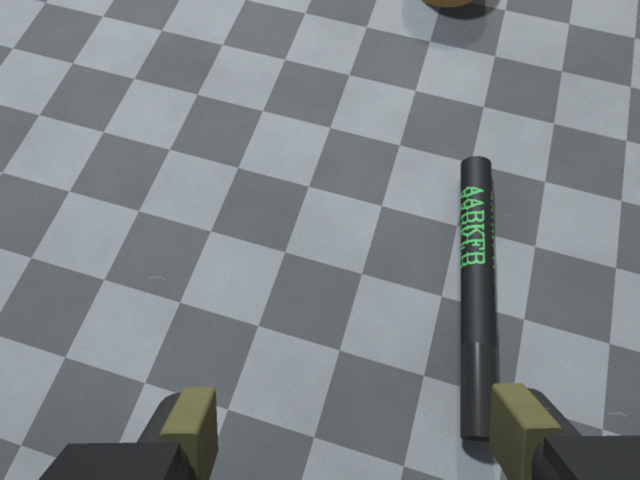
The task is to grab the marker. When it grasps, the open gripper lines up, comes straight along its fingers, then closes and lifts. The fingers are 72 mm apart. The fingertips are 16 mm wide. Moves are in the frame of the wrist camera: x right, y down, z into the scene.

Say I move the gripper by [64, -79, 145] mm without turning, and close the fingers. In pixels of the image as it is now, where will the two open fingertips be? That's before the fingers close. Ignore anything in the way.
[390, 180] and [527, 179]

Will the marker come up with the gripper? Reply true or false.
true

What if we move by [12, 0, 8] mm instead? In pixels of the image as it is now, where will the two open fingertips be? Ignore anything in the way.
[265, 411] and [524, 407]

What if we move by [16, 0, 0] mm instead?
[279, 421] and [551, 417]

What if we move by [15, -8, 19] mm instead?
[280, 374] and [522, 371]

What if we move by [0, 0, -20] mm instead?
[201, 449] and [516, 444]
